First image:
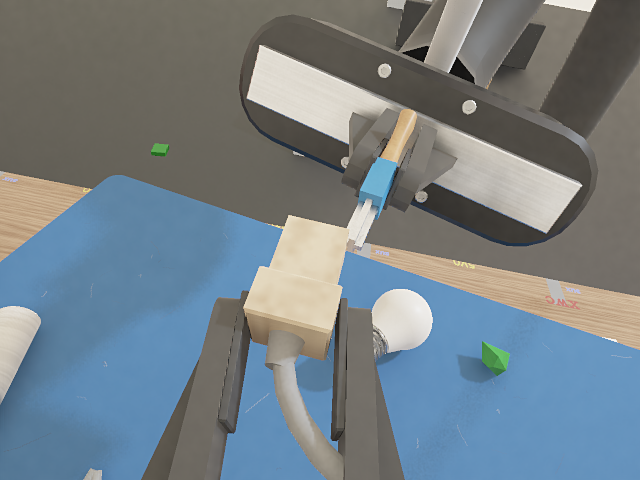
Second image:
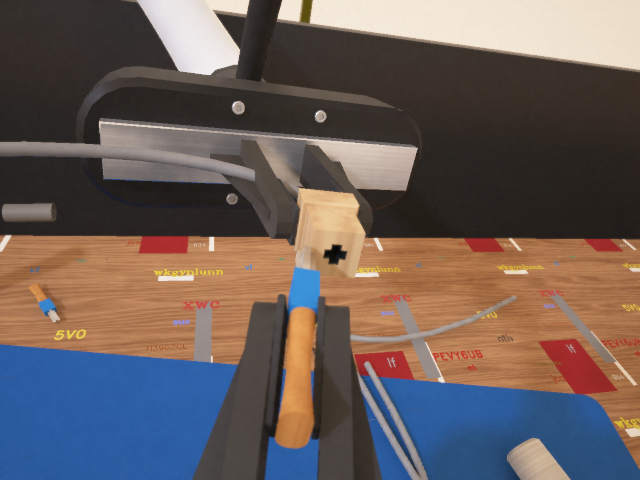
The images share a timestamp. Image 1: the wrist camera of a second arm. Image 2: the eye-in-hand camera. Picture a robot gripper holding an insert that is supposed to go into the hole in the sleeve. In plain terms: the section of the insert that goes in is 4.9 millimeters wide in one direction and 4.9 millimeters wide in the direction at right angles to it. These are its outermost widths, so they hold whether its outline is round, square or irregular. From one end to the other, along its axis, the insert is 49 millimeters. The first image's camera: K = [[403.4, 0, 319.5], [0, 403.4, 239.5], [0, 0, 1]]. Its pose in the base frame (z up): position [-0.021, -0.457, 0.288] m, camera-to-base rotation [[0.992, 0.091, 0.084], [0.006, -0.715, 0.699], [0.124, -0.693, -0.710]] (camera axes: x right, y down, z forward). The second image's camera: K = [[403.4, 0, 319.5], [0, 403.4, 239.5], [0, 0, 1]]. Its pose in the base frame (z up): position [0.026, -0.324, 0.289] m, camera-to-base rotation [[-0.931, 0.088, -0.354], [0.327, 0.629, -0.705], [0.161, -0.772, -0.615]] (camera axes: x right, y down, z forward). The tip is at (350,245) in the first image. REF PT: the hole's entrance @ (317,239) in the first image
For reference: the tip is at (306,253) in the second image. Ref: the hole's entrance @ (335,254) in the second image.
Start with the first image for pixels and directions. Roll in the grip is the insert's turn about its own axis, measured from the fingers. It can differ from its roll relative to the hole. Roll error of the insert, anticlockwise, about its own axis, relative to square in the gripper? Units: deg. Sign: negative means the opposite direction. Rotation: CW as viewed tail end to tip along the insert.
-9

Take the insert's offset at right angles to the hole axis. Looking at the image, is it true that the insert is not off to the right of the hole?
No

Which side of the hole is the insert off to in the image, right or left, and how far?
Right, 7.6 mm

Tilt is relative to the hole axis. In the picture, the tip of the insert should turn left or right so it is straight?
right

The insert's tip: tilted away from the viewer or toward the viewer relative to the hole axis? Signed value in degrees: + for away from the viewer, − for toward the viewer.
-1
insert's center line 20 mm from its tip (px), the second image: (302,303)
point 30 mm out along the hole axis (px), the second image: (362,334)
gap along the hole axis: 0.6 mm
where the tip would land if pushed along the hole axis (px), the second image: (305,252)
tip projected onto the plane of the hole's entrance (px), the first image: (350,247)
